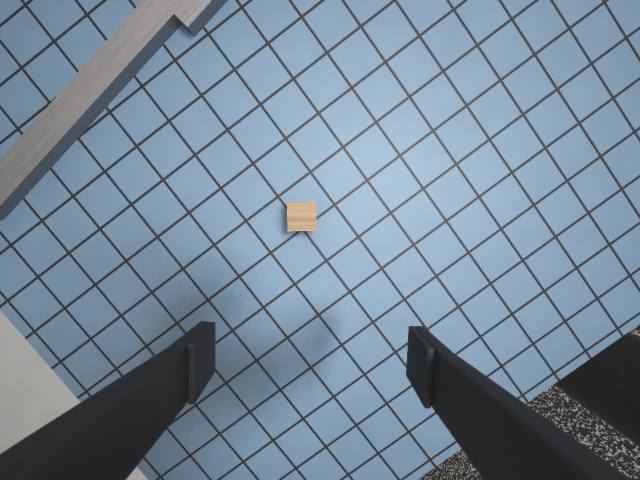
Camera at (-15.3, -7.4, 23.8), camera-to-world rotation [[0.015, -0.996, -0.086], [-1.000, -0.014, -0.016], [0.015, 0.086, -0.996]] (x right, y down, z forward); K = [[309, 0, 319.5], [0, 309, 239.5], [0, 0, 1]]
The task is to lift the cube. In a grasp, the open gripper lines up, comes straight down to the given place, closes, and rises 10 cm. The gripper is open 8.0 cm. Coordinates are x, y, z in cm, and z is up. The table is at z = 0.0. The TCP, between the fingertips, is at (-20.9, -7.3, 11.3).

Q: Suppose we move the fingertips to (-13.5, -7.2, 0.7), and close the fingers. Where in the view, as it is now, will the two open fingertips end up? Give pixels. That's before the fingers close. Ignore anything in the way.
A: (258, 188) and (367, 191)

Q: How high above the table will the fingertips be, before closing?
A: 0.7 cm

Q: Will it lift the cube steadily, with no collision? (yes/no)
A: no

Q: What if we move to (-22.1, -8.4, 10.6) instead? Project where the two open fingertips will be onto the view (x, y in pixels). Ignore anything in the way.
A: (244, 367) and (425, 370)

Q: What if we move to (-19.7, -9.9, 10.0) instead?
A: (281, 310) and (456, 314)

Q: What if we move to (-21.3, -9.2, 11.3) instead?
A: (261, 357) and (451, 360)

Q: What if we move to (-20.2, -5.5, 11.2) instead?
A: (173, 328) and (364, 332)

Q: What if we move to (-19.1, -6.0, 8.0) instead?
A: (209, 285) and (364, 288)

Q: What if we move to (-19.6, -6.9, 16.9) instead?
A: (117, 394) and (460, 400)

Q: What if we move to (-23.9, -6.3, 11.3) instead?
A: (191, 413) and (380, 416)

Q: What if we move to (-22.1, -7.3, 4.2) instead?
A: (250, 316) and (374, 319)
